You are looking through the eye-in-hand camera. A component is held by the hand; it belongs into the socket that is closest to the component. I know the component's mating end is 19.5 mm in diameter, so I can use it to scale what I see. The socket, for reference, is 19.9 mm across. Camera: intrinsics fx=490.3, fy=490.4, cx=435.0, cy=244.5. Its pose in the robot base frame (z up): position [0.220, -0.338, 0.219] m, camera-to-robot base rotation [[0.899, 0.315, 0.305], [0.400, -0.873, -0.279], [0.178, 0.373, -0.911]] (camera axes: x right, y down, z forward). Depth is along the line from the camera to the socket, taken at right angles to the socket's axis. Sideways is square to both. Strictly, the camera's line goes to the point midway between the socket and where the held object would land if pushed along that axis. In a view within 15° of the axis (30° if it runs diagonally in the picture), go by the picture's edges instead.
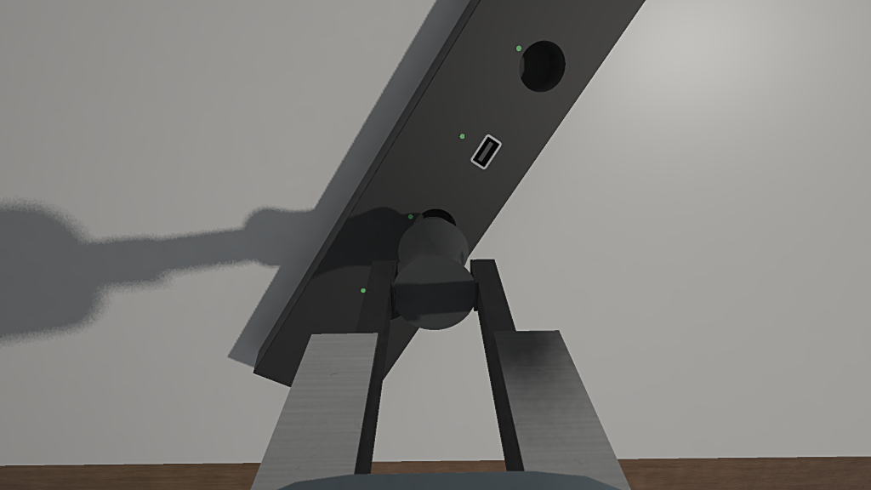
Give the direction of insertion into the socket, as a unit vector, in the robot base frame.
[0.00, 0.00, -1.00]
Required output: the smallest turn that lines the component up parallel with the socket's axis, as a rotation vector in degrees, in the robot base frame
[-4, 8, 0]
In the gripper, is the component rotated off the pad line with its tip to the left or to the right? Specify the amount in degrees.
0°
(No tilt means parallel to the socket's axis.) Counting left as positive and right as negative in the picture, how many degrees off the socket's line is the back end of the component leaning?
9°
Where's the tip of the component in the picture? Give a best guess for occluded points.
(433, 237)
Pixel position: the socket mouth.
(434, 230)
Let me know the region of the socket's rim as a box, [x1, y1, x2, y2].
[412, 208, 456, 250]
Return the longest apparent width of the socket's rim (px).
45 px
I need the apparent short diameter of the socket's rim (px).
41 px
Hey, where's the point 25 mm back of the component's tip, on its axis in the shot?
(433, 261)
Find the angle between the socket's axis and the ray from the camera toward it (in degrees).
23°
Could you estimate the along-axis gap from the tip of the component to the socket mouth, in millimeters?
6.9 mm
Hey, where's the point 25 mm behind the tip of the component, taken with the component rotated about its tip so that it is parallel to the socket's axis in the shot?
(444, 260)
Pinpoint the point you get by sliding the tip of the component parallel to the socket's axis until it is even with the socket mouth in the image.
(430, 231)
